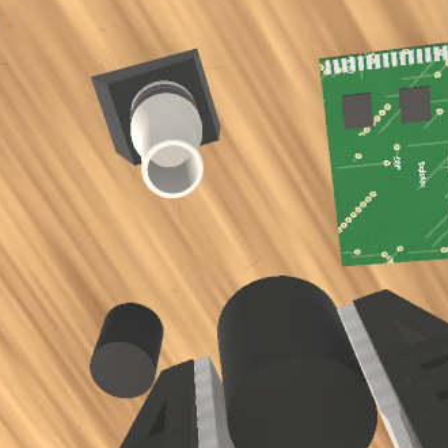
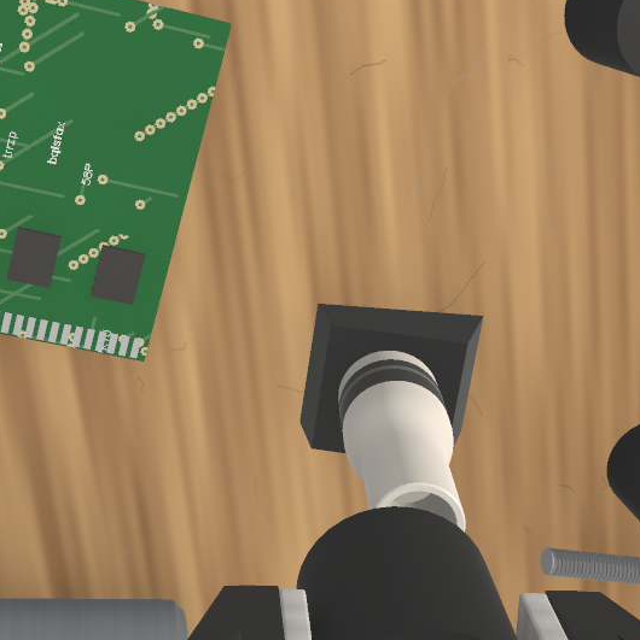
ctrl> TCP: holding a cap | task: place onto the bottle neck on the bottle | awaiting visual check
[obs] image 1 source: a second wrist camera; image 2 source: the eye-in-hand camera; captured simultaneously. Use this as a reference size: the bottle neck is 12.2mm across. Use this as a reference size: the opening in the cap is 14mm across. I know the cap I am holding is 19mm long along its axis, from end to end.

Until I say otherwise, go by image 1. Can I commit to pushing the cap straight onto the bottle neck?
No. Tilt the cap's back end 3° right, pivoting on its leading end. Shift the cap 10 mm left and 14 mm towards the camera. Then push it straight on.
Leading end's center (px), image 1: [278, 330]
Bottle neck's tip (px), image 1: [173, 169]
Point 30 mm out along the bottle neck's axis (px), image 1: [184, 237]
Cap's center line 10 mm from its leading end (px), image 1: [290, 374]
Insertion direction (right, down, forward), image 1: [-0.03, -0.23, 0.97]
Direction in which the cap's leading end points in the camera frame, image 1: [0.02, -0.25, 0.97]
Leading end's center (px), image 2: [392, 591]
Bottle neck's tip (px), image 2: [418, 525]
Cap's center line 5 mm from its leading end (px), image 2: [400, 623]
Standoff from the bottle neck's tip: 39 mm
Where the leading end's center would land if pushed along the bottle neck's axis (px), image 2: [361, 415]
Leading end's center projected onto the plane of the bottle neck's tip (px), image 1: [239, 220]
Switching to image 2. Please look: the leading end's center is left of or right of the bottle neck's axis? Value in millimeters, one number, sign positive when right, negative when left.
-4
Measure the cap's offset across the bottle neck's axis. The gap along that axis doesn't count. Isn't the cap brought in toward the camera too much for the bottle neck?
Yes
